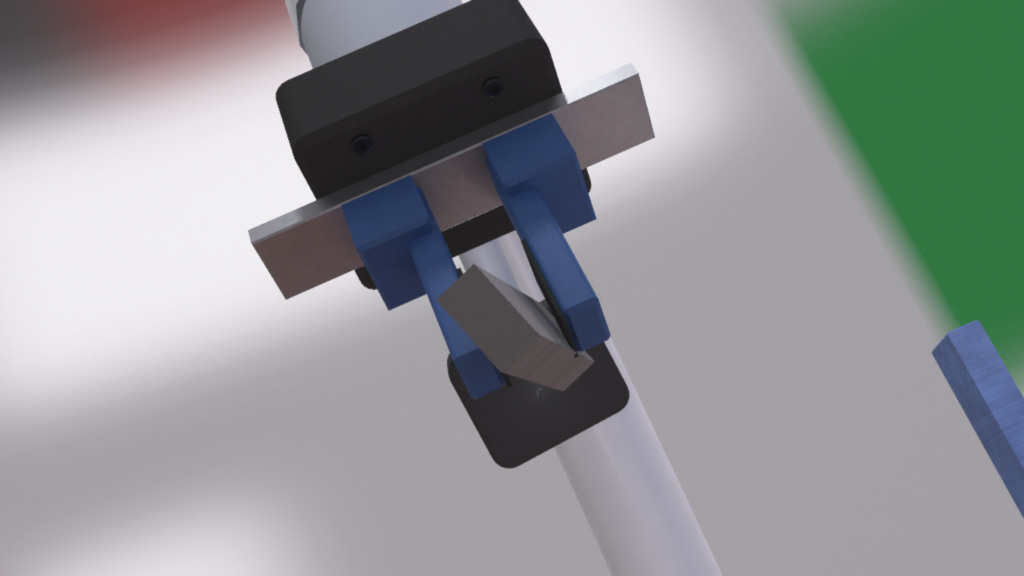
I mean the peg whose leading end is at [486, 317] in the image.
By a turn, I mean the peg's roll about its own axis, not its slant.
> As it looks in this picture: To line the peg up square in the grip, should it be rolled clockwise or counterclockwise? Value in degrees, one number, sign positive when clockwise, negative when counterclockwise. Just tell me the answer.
18

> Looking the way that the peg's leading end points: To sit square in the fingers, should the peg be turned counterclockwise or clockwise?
Counterclockwise

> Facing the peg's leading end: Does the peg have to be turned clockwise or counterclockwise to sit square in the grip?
Clockwise

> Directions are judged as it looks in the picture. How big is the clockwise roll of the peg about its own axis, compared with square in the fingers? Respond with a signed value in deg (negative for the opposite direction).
-18
